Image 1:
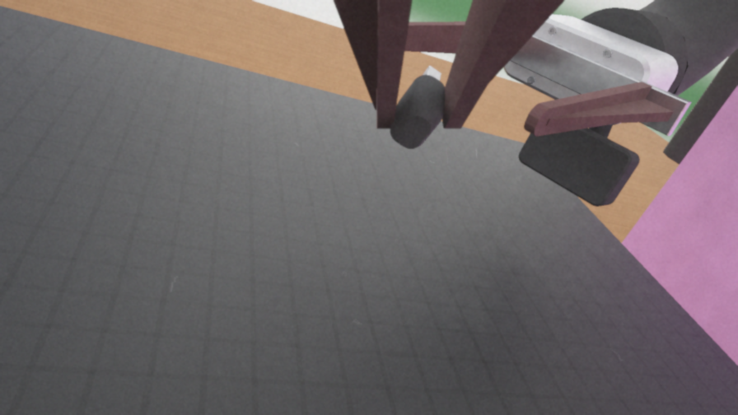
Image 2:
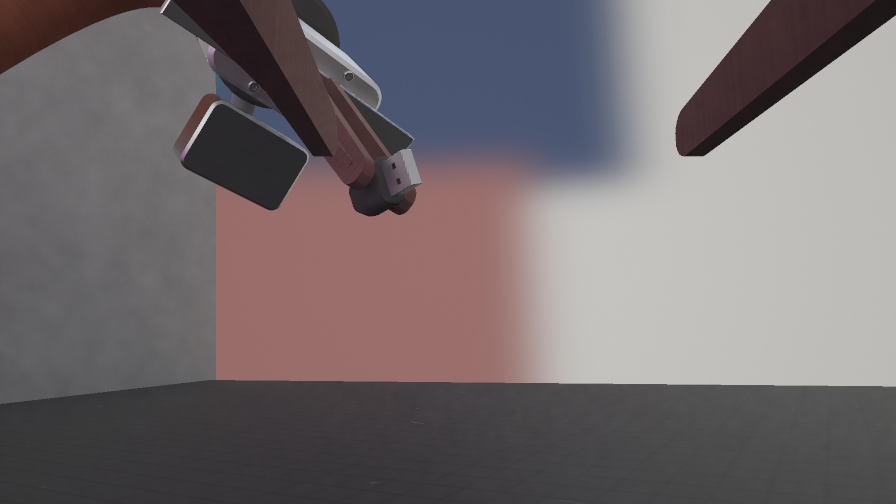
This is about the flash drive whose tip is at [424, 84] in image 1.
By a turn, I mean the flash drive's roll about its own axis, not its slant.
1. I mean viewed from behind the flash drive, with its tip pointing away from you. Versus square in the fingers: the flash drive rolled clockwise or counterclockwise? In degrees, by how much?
Clockwise, 32 degrees
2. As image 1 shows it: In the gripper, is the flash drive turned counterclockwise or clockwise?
Clockwise
